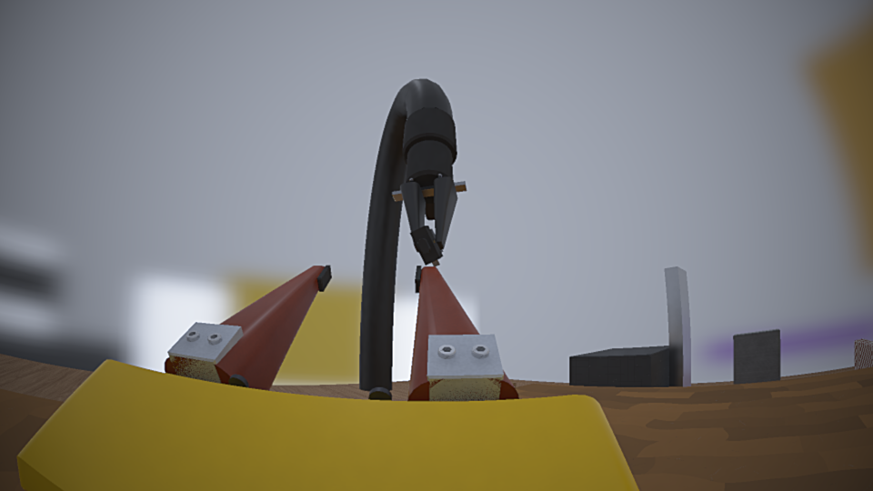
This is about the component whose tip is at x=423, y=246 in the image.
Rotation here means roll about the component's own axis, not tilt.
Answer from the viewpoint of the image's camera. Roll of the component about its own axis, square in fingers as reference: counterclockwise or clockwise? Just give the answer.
Counterclockwise
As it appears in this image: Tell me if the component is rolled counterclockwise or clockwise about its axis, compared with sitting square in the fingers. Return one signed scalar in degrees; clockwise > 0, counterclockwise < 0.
-19
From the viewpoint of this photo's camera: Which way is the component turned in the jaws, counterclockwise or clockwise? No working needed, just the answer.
Counterclockwise
